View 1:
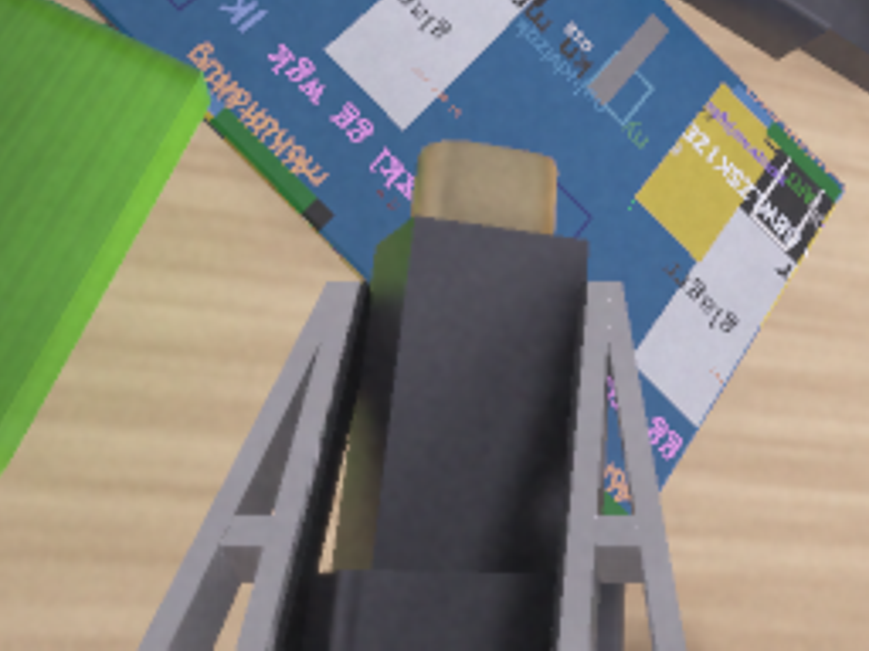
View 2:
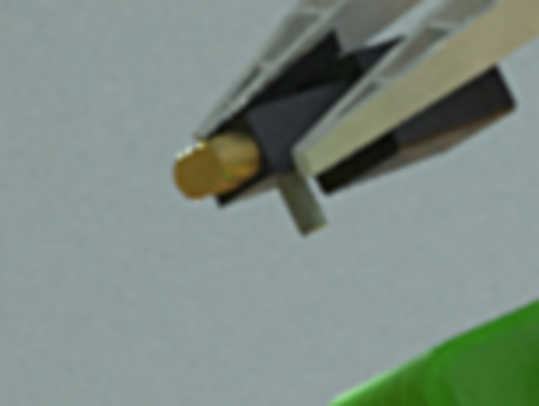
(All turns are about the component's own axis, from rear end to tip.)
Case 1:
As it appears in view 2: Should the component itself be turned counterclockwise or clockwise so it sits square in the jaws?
Clockwise
